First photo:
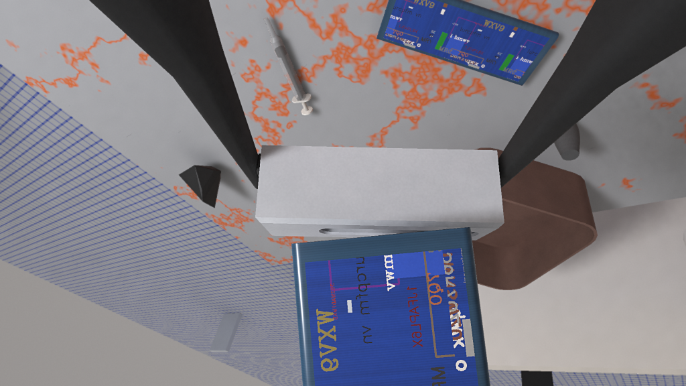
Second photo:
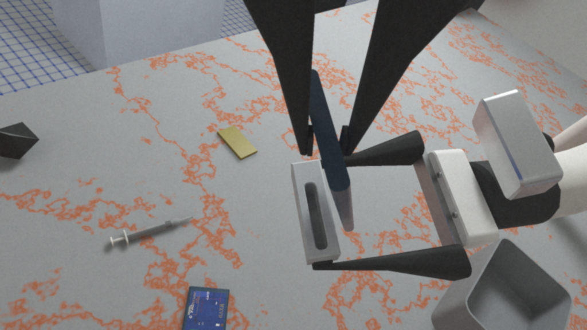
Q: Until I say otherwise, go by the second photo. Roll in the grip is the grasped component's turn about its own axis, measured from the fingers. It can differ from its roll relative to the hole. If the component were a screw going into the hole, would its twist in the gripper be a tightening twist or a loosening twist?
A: It would be a loosening twist of 14 degrees.
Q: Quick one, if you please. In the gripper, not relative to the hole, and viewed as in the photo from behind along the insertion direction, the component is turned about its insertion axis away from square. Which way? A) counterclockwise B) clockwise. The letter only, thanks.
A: A
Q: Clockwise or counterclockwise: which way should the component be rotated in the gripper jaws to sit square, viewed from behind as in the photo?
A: Clockwise
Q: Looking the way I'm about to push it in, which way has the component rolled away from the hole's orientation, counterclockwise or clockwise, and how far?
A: Counterclockwise, 3°.
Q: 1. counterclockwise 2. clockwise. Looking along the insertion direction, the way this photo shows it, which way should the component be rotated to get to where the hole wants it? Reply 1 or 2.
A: 2
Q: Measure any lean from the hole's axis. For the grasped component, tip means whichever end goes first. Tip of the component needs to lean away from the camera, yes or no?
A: No
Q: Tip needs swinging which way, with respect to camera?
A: Toward the camera.
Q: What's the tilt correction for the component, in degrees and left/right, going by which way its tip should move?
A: 7° left
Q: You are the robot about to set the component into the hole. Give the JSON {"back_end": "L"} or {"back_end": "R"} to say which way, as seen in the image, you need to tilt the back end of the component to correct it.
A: {"back_end": "R"}
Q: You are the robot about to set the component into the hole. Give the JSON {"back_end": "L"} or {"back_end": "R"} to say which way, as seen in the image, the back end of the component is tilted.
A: {"back_end": "L"}
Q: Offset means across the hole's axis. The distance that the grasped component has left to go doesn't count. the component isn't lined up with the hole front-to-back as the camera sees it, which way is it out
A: back, away from the camera
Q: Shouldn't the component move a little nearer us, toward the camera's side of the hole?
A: Yes
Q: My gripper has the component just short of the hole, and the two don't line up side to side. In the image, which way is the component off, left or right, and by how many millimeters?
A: Right, 14 mm
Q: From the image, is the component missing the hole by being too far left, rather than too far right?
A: No
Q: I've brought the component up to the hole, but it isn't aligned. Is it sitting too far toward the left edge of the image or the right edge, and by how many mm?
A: The right edge, 14 mm
